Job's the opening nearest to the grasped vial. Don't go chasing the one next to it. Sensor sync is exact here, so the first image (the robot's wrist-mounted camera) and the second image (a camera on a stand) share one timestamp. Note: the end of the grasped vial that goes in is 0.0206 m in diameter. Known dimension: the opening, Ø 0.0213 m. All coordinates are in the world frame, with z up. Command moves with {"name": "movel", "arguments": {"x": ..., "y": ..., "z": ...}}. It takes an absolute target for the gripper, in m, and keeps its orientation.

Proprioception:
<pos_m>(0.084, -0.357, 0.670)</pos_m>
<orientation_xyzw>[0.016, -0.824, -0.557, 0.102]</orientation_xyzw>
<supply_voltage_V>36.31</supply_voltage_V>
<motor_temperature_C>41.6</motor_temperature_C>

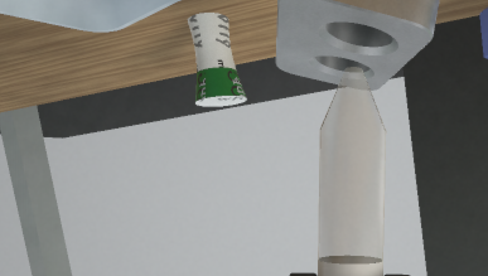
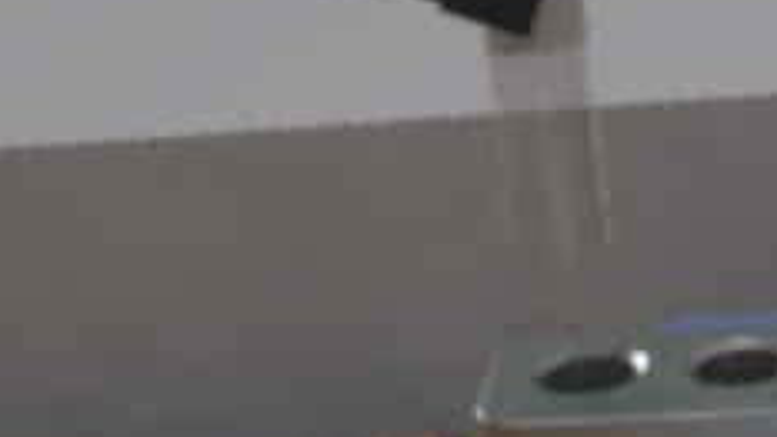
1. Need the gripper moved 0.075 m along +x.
{"name": "movel", "arguments": {"x": 0.159, "y": -0.357, "z": 0.670}}
